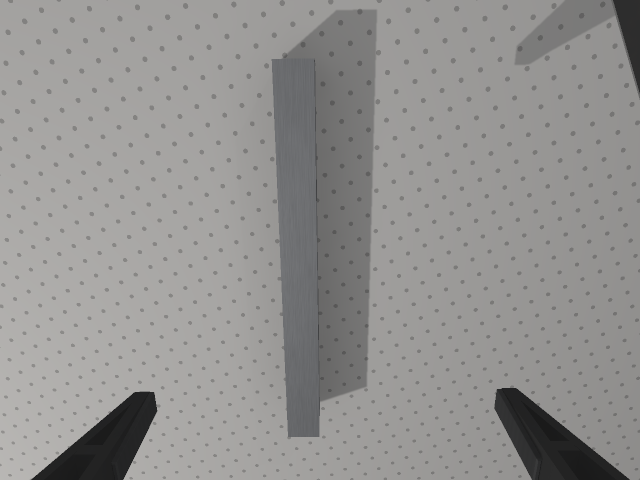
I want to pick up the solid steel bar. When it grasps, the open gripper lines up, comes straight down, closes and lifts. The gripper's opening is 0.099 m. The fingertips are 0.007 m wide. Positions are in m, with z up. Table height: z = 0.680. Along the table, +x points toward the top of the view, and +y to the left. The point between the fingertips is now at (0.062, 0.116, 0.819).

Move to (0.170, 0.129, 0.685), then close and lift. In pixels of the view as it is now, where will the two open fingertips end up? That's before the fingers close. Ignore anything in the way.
(197, 39) and (397, 36)

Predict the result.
The fingers miss it, and close on air.

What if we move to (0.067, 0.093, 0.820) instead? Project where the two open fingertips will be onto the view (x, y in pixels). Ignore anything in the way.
(231, 389) and (576, 386)

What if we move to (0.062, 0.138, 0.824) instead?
(70, 412) and (420, 409)

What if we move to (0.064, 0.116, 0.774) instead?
(195, 319) and (453, 316)
